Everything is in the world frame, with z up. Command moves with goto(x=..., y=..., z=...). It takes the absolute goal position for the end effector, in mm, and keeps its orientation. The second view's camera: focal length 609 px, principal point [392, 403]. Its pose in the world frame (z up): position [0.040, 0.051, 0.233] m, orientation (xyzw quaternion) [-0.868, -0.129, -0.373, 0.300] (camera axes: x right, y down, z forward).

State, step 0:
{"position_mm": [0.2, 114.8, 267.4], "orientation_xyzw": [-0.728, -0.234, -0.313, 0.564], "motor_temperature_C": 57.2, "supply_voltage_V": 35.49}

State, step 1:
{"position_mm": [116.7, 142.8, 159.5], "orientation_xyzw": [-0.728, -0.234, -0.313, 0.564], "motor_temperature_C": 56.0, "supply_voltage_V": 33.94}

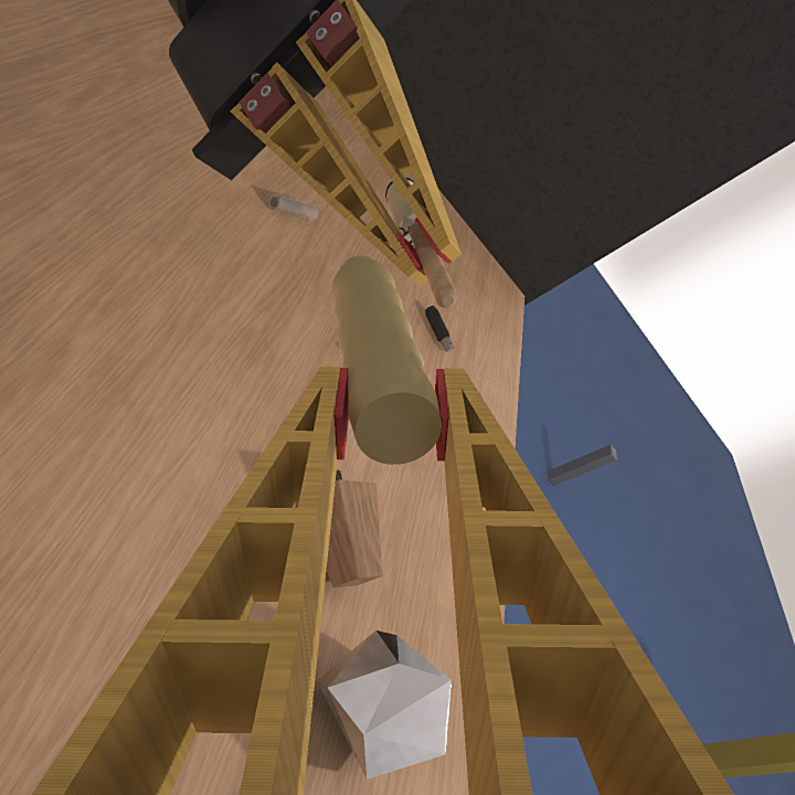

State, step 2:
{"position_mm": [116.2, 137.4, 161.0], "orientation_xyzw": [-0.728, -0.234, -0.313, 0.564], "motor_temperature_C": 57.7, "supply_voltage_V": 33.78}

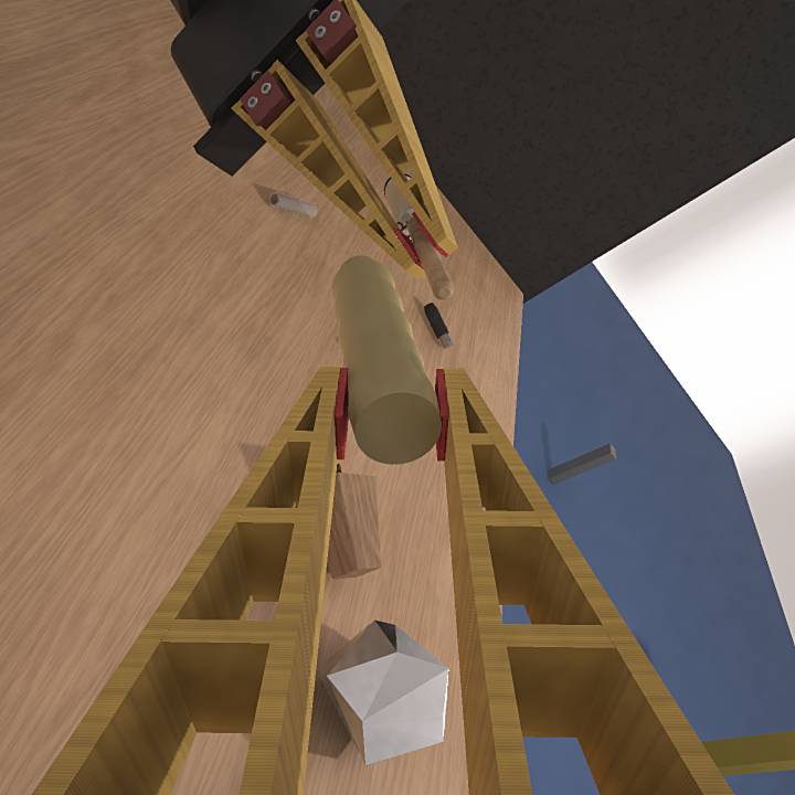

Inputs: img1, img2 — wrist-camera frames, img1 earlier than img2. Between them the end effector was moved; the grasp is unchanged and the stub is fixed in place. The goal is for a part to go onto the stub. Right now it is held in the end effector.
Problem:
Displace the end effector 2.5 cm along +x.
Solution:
goto(x=141.2, y=137.4, z=161.0)

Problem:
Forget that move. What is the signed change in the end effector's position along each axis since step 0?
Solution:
[116.0, 22.6, -106.4]

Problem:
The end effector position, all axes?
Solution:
[116.2, 137.4, 161.0]
